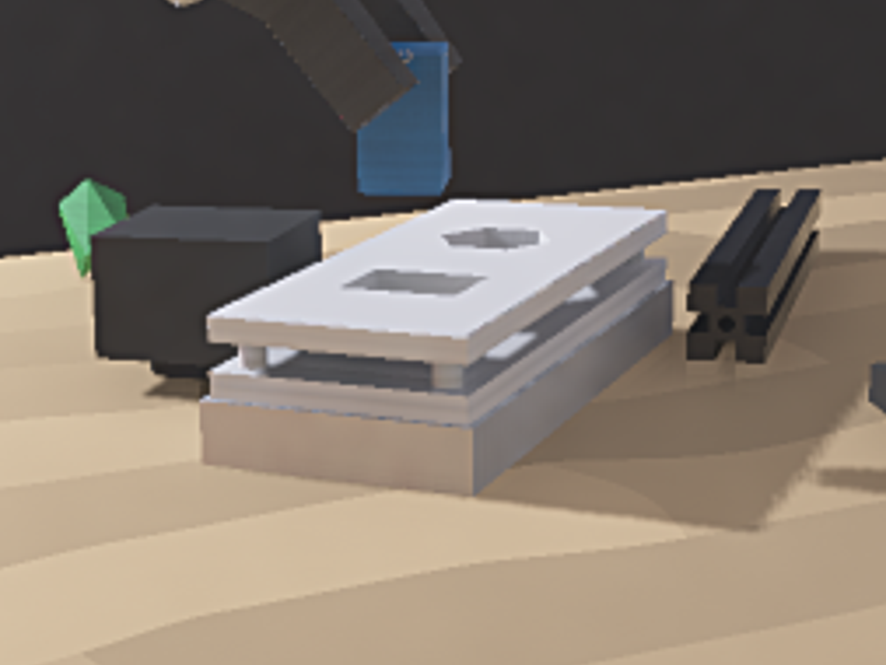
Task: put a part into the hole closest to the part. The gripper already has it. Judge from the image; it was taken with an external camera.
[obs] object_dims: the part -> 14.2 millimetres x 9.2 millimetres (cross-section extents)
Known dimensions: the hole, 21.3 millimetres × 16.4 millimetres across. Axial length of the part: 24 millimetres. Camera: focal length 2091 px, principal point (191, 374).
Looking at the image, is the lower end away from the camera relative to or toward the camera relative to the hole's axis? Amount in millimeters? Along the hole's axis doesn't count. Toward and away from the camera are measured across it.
Hard to tell from this view: probably between 13.0 mm toward and 0.0 mm. A closer look or another angle would help.
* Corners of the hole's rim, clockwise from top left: (338, 287), (375, 268), (488, 276), (455, 296)
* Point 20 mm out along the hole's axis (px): (413, 167)
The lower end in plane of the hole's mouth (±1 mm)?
No
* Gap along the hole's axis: 16.9 mm
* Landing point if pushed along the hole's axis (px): (405, 285)
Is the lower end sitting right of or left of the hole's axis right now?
Left
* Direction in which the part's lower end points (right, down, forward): [0.04, 0.94, 0.33]
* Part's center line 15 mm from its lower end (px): (403, 101)
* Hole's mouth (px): (414, 282)
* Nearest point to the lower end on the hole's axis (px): (413, 185)
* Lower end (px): (404, 188)
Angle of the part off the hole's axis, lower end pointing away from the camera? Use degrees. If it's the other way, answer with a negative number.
4.7
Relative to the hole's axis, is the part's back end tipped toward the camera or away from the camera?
Toward
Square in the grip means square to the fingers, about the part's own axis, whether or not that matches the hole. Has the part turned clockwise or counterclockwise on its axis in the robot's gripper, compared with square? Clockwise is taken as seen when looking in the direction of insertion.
Counterclockwise
